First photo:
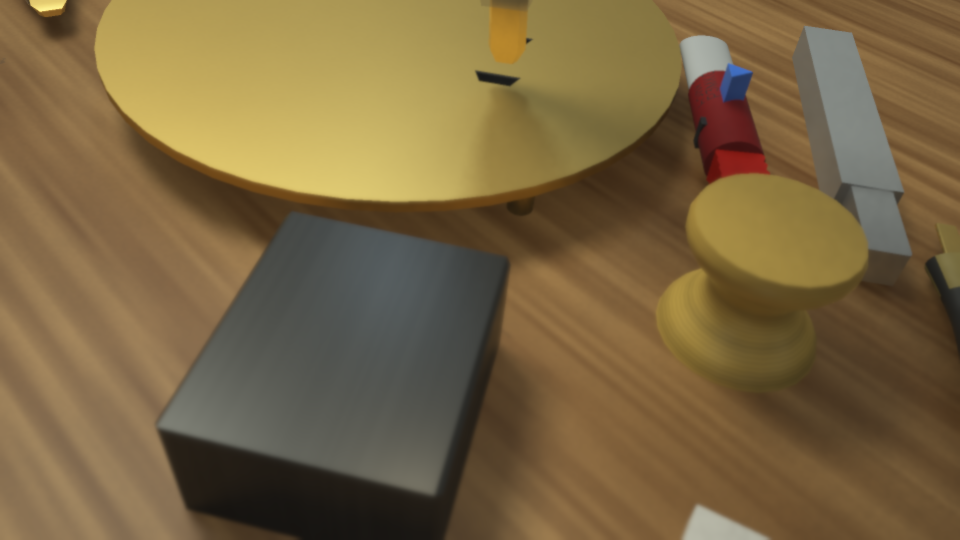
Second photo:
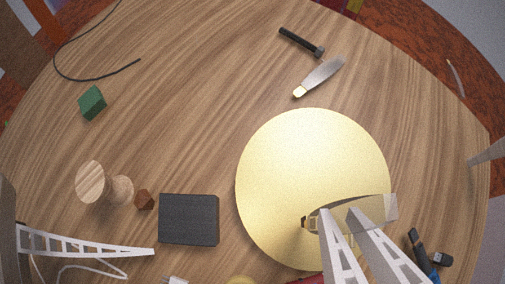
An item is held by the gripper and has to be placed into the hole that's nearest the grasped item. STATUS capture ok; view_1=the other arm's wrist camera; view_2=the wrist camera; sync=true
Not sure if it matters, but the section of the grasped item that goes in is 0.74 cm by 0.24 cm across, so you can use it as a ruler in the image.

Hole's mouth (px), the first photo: x=496, y=78
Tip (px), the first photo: x=504, y=61
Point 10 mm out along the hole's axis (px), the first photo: x=500, y=32
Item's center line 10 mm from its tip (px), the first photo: x=507, y=11
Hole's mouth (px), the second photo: x=303, y=222
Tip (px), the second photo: x=305, y=224
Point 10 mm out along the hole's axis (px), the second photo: x=307, y=222
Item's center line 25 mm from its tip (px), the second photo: x=320, y=222
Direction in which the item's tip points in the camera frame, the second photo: [-0.10, 0.42, 0.90]
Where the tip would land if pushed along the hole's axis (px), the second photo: x=303, y=224
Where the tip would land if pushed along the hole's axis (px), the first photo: x=502, y=80
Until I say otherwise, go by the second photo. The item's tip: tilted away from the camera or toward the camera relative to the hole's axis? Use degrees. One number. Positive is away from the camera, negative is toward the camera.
-3.4
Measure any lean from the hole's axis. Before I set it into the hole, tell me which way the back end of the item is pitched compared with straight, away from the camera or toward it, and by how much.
Away from the camera by 3.4°
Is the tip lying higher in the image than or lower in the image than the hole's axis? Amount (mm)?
1.4 mm lower
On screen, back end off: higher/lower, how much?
Higher, 4.5°
